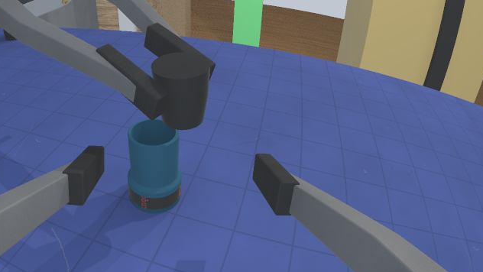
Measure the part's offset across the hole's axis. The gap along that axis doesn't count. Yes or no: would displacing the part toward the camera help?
No
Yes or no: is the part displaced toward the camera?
Yes
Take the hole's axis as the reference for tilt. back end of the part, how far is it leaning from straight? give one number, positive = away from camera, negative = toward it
-4°
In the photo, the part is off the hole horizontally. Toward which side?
The right side
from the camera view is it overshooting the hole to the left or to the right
to the right
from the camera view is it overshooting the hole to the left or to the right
to the right
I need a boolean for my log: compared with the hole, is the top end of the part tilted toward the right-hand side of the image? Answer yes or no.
no
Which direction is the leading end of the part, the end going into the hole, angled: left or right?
right
